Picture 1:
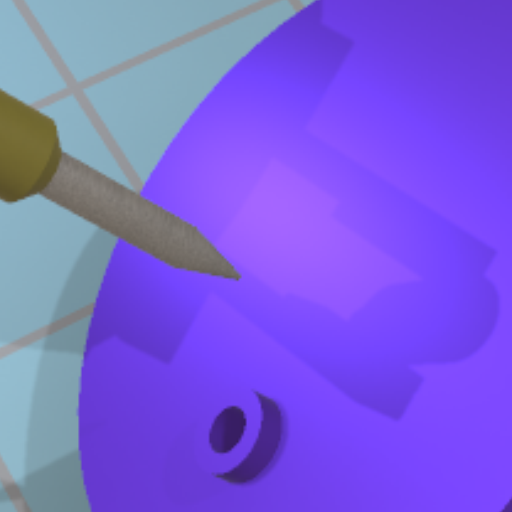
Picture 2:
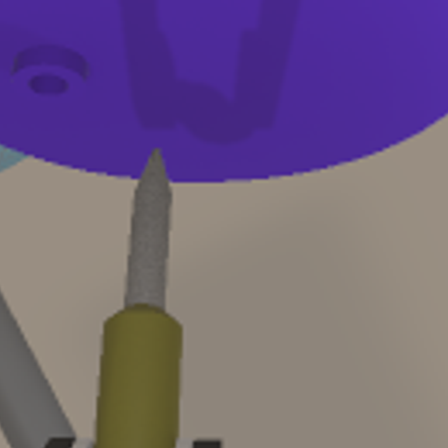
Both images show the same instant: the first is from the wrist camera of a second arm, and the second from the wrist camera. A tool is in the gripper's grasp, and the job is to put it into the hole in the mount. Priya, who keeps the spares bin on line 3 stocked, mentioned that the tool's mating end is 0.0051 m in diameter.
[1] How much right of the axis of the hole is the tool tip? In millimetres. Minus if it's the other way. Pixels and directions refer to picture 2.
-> +15.9

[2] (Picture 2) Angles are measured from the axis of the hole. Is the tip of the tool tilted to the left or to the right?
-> The tip is tilted to the right.

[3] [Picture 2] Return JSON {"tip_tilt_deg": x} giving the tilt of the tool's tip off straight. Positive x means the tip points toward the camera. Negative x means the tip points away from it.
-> {"tip_tilt_deg": -9.6}

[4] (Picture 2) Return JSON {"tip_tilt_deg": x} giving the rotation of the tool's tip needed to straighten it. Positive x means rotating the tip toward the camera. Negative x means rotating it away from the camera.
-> {"tip_tilt_deg": 9.6}

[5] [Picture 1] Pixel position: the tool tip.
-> (239, 277)

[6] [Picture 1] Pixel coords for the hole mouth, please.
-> (227, 429)

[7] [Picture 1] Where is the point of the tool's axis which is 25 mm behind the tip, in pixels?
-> (47, 171)

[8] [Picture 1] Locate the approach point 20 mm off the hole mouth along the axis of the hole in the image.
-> (96, 367)

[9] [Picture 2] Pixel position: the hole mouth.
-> (48, 85)

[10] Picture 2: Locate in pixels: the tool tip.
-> (156, 149)

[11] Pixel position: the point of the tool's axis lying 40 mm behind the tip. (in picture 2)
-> (136, 429)

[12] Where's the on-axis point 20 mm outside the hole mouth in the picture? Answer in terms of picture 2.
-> (35, 211)

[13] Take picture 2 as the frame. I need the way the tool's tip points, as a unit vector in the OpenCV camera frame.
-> [0.01, -0.93, 0.37]

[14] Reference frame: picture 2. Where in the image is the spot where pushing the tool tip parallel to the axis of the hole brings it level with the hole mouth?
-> (159, 85)

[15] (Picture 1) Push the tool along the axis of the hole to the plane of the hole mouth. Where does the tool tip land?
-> (302, 313)

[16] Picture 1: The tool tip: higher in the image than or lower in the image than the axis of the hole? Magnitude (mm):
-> higher, 15.9 mm
